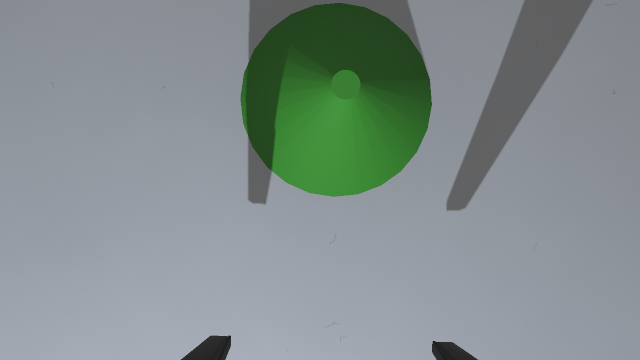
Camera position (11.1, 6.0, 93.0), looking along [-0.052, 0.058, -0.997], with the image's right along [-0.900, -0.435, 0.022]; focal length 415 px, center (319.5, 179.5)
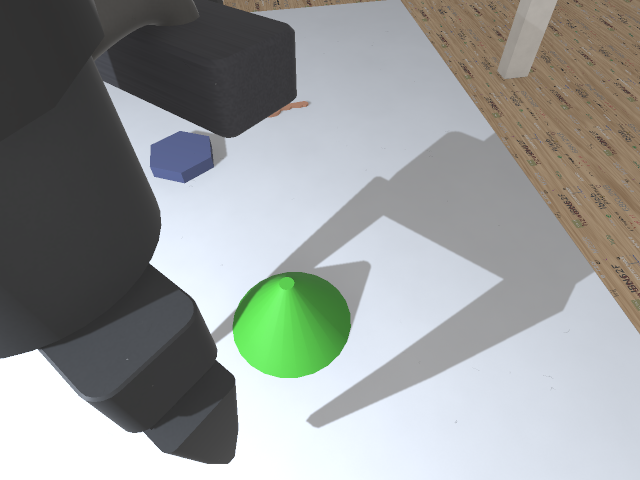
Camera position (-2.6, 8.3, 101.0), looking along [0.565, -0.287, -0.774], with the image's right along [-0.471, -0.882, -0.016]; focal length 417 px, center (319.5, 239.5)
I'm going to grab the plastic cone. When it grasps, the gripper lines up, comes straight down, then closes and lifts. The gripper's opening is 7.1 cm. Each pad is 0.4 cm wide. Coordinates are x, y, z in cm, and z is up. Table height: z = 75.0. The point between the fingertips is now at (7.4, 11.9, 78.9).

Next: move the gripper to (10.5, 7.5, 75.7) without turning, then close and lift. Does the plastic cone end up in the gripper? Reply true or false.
false

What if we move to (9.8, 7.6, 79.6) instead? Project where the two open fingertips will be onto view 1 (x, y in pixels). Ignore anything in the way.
(215, 204) and (432, 212)

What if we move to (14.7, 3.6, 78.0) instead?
(146, 35) and (349, 44)
